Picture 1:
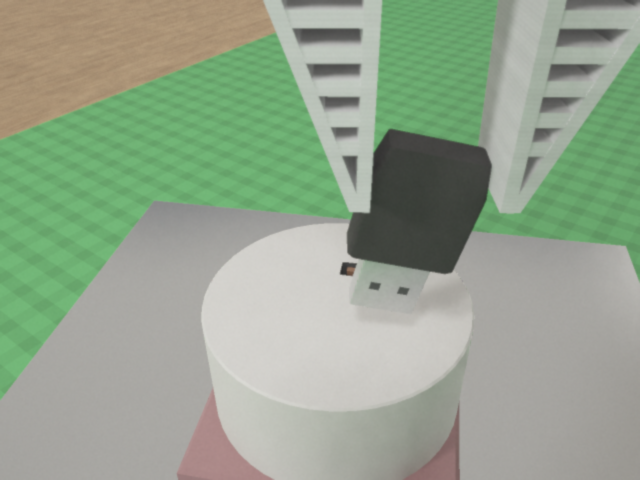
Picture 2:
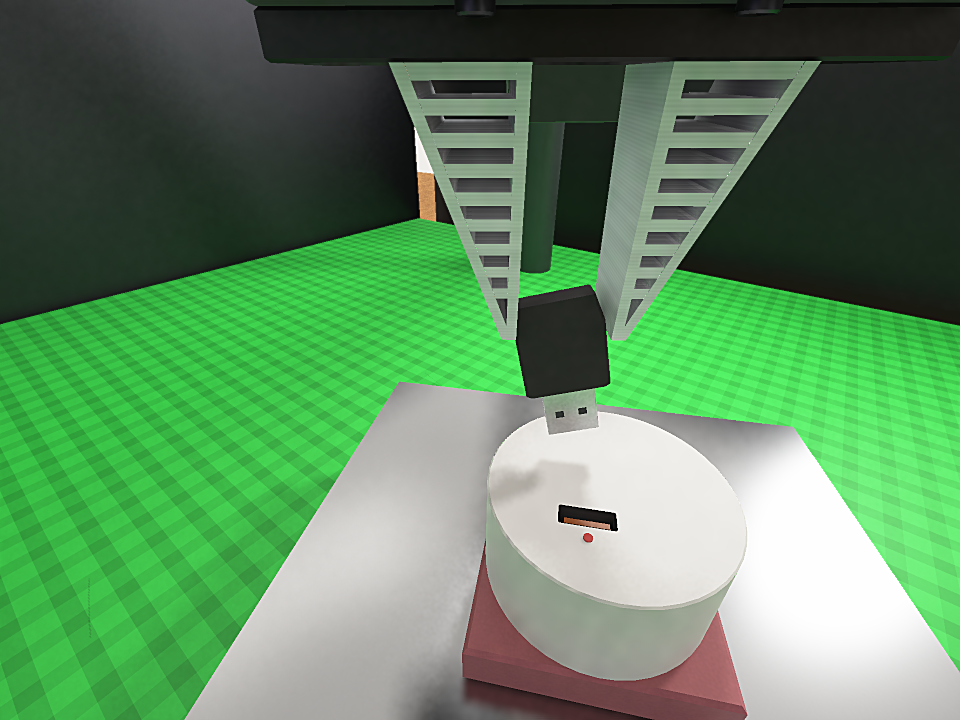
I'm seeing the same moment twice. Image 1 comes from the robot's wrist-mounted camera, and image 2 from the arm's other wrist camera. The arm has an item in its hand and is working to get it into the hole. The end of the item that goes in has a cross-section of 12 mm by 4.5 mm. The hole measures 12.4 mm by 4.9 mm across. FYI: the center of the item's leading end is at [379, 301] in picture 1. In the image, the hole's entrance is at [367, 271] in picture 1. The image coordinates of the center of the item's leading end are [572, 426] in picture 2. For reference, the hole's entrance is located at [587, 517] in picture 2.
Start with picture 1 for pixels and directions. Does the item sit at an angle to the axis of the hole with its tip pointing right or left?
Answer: left

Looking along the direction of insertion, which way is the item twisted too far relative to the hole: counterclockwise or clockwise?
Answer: counterclockwise

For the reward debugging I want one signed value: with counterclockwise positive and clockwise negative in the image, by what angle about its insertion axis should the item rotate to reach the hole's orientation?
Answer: -10°

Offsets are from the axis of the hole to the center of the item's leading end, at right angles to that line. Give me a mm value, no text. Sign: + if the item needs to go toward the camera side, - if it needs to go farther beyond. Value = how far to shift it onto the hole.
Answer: -19.6

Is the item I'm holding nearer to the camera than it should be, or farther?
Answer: It's nearer than it should be.

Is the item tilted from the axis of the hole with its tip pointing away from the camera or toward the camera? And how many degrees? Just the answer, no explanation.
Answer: 1° away

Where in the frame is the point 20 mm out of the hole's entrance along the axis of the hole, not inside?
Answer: [371, 195]

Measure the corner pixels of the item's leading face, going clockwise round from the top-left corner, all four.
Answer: [348, 288], [409, 298], [411, 315], [349, 305]

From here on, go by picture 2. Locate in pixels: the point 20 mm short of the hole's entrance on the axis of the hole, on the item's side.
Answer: [601, 447]

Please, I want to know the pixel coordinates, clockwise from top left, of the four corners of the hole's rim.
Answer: [558, 504], [616, 512], [618, 531], [557, 522]

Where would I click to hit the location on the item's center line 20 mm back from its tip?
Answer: [562, 354]

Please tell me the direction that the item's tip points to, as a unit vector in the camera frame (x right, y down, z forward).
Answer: [0.21, 0.86, 0.46]

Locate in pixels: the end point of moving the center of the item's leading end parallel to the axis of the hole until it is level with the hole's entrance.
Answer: [568, 453]

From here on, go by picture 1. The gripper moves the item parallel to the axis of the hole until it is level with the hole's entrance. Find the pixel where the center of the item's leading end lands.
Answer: [377, 334]

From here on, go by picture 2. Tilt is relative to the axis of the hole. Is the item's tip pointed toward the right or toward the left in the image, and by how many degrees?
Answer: Toward the right, 13°

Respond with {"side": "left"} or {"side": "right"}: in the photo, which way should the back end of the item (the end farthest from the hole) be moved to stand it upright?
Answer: {"side": "right"}
